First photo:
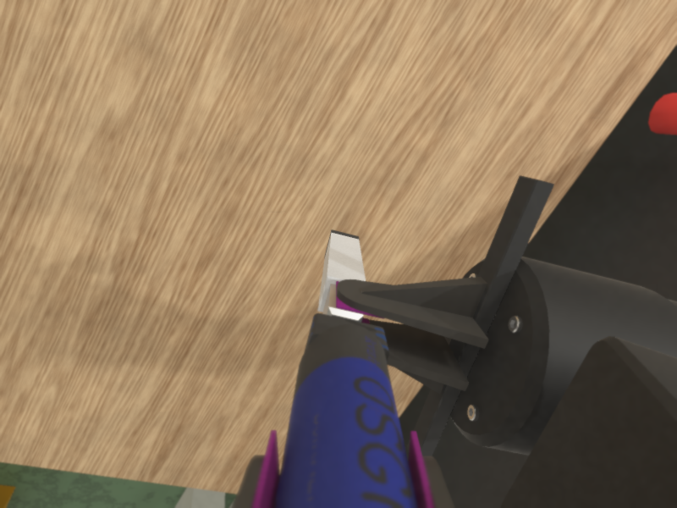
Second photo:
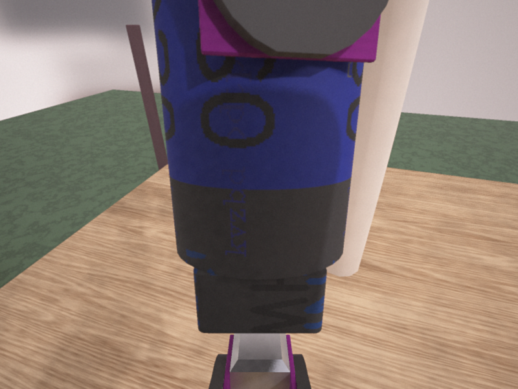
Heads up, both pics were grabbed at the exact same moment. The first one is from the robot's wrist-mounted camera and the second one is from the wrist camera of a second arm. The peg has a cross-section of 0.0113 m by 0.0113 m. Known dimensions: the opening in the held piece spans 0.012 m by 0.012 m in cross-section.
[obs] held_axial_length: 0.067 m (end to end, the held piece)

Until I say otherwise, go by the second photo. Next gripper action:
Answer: It's lined up and straight, so push it straight on.
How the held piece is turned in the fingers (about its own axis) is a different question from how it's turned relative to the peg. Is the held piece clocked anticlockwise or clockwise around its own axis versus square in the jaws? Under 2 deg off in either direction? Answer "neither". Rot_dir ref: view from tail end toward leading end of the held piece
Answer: clockwise
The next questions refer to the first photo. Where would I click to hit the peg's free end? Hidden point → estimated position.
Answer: (341, 328)
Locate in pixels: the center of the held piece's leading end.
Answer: (341, 349)
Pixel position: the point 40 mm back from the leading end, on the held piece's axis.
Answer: (342, 481)
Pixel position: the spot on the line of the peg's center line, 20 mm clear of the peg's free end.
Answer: (341, 368)
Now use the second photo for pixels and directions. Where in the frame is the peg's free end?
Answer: (259, 341)
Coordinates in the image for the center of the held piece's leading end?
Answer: (259, 293)
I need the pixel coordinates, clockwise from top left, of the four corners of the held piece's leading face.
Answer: (216, 264), (303, 264), (323, 335), (196, 334)
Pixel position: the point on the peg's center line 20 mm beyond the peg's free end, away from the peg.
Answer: (259, 254)
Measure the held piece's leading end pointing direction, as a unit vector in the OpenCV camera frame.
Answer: [0.00, 0.95, 0.30]
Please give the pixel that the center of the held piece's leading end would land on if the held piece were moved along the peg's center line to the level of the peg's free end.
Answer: (259, 340)
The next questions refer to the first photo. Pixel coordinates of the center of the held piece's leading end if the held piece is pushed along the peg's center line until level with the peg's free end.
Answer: (341, 328)
